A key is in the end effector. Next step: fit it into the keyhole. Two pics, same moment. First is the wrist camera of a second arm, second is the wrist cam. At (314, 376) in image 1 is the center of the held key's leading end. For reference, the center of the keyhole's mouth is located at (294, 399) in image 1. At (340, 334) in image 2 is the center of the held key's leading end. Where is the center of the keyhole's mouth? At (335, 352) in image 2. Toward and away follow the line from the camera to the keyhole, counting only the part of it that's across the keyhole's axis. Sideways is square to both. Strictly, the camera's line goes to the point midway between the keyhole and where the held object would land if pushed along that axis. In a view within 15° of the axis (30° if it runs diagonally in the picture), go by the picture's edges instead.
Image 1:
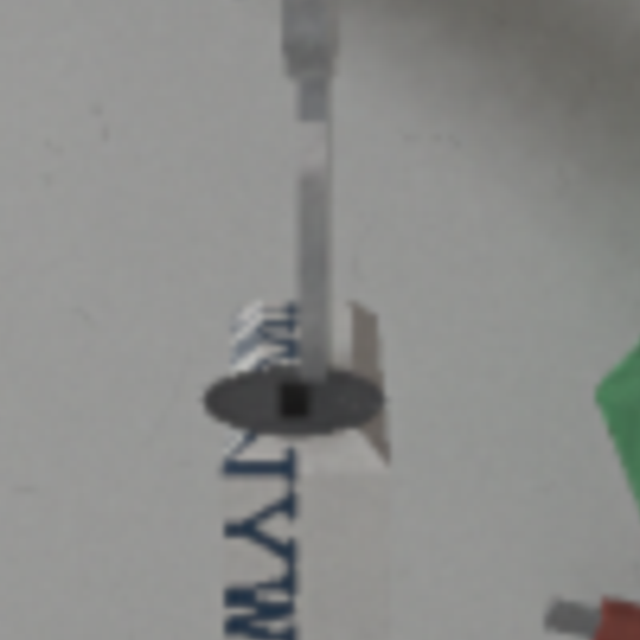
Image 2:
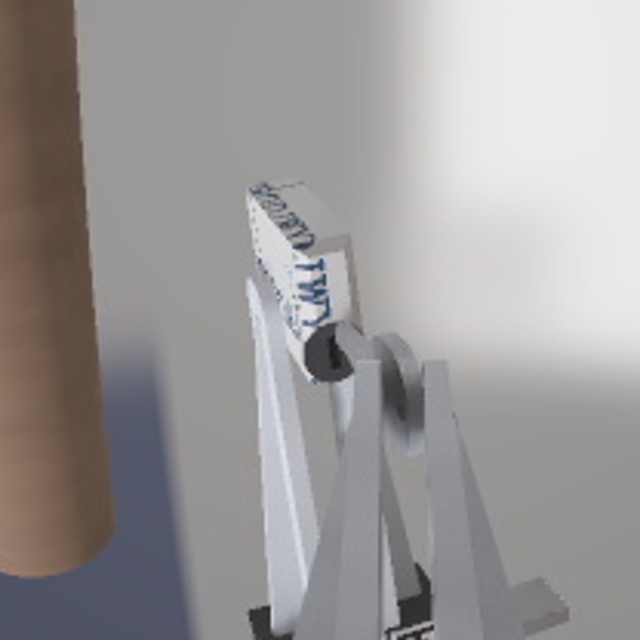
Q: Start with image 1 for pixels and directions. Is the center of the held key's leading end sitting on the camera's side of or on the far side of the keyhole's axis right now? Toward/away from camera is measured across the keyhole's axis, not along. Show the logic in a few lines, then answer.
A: Image 1: tip at (314, 376), keyhole at (294, 399)
Image 2: tip at (340, 334), keyhole at (335, 352)
Let g be the gap along the axis, d the offset away from image 1's camera, and s the offset to the right in image 1
s ≈ 1.4 mm
In image 1 it looks 1.6 mm out along the axis: 0.92 g + 0.39 d = 1.6
In image 2 it looks -2.1 mm out along the axis: 0.51 g - 0.78 d + 0.36 s = -2.1
Solving: g = 0.3 mm, d = 3.5 mm
=> far side
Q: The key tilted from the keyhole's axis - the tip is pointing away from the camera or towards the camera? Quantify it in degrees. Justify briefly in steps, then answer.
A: If it were straight, the key would be seen about 67° from end-on
It's seen about 73° from end-on
Its back end leans 73 - 67 = 6° away from the camera, so its tip points towards the camera
=> towards, 6°
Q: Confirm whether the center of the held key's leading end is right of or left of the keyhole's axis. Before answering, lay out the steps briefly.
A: Tip at (314, 376), keyhole at (294, 399)
Gap along the axis ≈ 0.3 mm
Pushed straight in, it lands at (314, 380)
Its miss has a component of 20.0 px right
Scale that way ≈ 14.46 px/mm
Offset = 20.0 / 14.46 = 1.4 mm
=> right
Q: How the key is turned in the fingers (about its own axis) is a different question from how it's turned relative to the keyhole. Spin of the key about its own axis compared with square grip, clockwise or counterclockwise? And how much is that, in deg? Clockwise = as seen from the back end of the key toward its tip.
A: counterclockwise, 3°
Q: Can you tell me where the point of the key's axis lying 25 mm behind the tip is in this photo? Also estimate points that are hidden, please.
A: (312, 21)
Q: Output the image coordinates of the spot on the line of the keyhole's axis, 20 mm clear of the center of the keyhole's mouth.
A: (292, 118)
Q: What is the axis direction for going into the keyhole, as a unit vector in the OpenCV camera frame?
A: [0.01, 0.97, 0.25]
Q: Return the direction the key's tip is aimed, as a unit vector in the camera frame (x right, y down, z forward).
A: [0.01, 0.99, 0.16]
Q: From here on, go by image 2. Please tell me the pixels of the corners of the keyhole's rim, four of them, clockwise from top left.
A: (326, 337), (338, 334), (343, 366), (331, 369)
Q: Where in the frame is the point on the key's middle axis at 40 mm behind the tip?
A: (418, 416)
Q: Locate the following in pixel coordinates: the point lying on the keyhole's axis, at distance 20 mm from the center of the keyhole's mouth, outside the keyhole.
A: (370, 400)
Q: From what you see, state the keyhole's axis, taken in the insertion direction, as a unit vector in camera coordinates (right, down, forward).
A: [-0.33, -0.19, 0.93]
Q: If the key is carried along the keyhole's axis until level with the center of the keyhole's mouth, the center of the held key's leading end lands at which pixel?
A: (339, 333)
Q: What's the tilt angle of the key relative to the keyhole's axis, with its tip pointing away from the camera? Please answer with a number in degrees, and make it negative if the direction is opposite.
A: 5
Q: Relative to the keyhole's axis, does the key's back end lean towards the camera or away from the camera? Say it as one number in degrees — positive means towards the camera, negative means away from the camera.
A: 5
